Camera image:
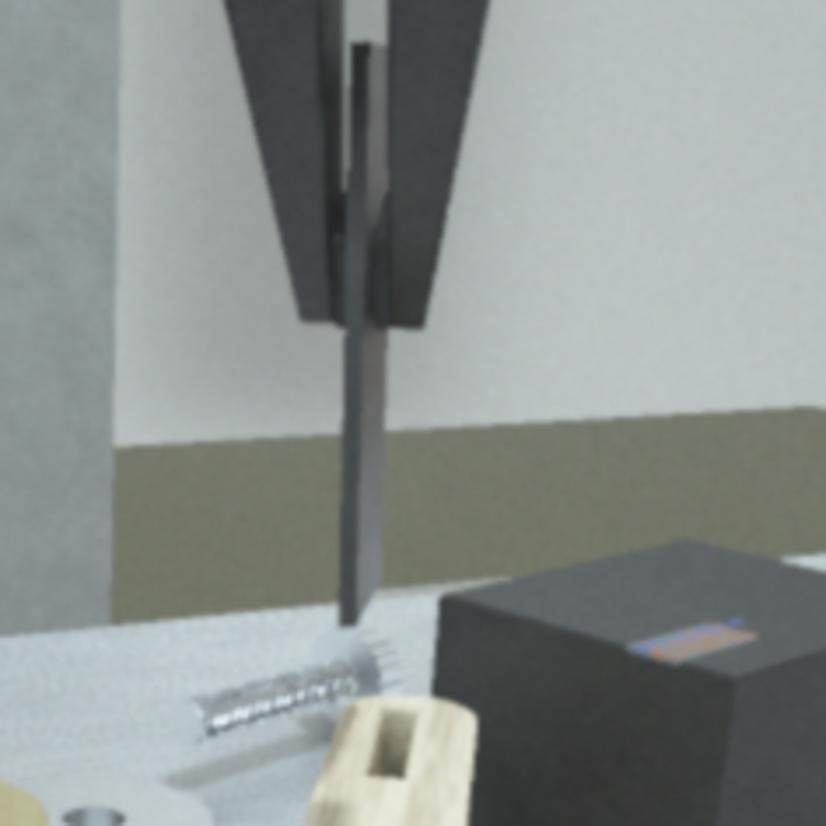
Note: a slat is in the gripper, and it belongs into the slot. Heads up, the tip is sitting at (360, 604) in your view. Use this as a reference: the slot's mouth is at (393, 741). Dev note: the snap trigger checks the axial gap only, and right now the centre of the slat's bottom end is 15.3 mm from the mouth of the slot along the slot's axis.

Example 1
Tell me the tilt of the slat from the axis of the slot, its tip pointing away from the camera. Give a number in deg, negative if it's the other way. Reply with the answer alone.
0
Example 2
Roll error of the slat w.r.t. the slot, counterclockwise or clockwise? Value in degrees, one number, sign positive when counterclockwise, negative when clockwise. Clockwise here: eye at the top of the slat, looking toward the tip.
-2
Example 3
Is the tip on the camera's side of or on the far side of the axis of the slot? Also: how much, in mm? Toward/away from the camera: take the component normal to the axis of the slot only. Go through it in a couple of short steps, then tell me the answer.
Tip at (360, 604), slot at (393, 741)
Gap along the axis ≈ 15.3 mm
Pushed straight in, it lands at (352, 712)
Its miss has a component of 25.6 px away from the camera
Scale that way ≈ 2.41 px/mm
Offset = 25.6 / 2.41 = 10.6 mm
So: 10.6 mm to the far side
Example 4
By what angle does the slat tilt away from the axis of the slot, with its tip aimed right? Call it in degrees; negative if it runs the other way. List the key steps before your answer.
Tip at (360, 604)
50 mm back along its center line: (370, 214)
If it were straight, that would be at (387, 214)
The difference has a component of 17.2 px left
At about 8.09 px/mm, that's 17.2 / 8.09 = 2.1 mm
Its top leans asin(2.1 / 50) = 2° that way, so its tip points right
So: 2
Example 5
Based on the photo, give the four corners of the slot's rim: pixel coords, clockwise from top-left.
(384, 707), (418, 710), (404, 778), (366, 775)
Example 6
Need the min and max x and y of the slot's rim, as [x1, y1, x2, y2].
[366, 707, 418, 778]
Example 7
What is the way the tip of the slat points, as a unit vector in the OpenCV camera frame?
[0.02, 0.94, 0.35]
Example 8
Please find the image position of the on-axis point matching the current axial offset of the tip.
(402, 628)
